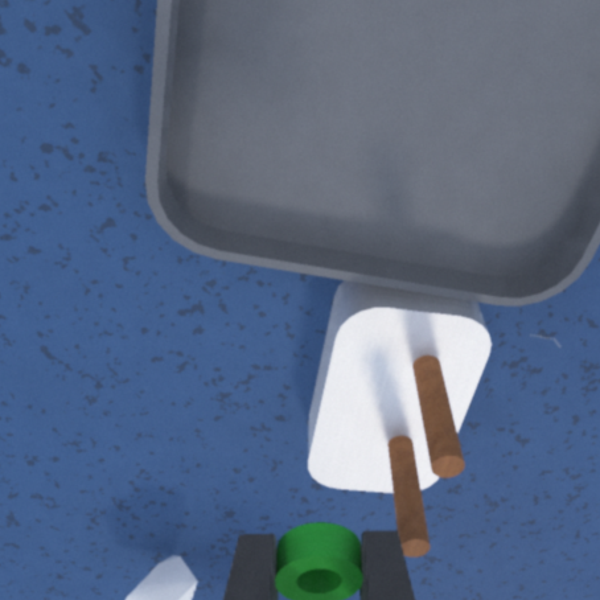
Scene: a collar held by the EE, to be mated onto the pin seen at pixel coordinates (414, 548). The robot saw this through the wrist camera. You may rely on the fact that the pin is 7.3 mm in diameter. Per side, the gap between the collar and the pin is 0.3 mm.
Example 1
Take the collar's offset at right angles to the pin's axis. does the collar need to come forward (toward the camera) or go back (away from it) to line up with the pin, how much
back, 33.1 mm

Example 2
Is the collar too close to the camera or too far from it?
Too close

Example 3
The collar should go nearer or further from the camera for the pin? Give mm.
Further, 33.1 mm.

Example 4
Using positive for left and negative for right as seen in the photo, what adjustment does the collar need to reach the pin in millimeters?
-19.8 mm

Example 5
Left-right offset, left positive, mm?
19.8 mm

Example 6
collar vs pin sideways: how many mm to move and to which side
19.8 mm, right
